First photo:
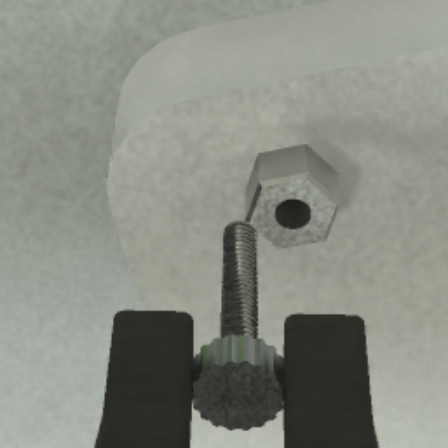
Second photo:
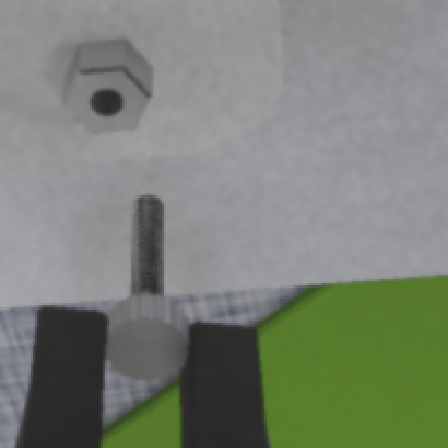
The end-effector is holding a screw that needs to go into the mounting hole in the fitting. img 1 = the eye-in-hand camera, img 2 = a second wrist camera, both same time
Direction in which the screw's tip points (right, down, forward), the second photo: [0.03, -0.49, 0.87]
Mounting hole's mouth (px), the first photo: (293, 214)
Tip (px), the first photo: (240, 232)
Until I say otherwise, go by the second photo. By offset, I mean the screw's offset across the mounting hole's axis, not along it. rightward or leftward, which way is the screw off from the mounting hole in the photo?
rightward
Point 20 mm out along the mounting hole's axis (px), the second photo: (96, 239)
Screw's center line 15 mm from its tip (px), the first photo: (238, 356)
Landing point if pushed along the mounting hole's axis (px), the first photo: (240, 171)
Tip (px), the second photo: (148, 206)
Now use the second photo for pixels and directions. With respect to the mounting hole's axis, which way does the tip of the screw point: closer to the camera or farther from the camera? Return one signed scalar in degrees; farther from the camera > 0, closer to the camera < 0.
3
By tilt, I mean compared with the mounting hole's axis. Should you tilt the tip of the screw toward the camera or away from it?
toward
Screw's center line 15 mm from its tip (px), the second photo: (147, 314)
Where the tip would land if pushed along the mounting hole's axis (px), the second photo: (150, 144)
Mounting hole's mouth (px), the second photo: (106, 102)
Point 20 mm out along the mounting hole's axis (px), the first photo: (299, 358)
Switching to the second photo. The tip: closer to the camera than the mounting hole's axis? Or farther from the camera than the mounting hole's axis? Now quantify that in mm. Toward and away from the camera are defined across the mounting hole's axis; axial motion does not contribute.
Farther, 5.0 mm
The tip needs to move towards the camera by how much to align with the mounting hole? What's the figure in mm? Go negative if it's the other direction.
5.0
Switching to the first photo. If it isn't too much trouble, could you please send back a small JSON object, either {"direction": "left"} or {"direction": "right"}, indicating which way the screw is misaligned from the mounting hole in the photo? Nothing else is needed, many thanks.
{"direction": "left"}
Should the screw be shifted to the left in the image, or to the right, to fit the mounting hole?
It should be shifted to the right.
